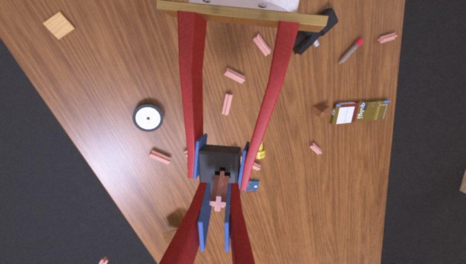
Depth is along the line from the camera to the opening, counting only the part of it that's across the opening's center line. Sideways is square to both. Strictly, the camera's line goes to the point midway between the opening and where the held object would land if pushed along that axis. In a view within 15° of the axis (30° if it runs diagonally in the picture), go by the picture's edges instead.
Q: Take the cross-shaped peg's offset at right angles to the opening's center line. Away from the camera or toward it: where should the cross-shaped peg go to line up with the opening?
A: Toward it

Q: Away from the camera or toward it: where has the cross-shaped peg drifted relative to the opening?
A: Away from it

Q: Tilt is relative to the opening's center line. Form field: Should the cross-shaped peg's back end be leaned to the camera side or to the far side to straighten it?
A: The back end should be leaned 4° to the far side.

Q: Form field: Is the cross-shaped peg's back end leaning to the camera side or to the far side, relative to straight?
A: The back end leans 4° to the camera side.

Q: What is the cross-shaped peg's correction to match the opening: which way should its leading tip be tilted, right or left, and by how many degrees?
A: Right, 9 degrees

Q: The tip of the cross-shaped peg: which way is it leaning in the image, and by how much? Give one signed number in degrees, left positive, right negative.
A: 9°

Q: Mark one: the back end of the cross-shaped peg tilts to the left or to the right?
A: right
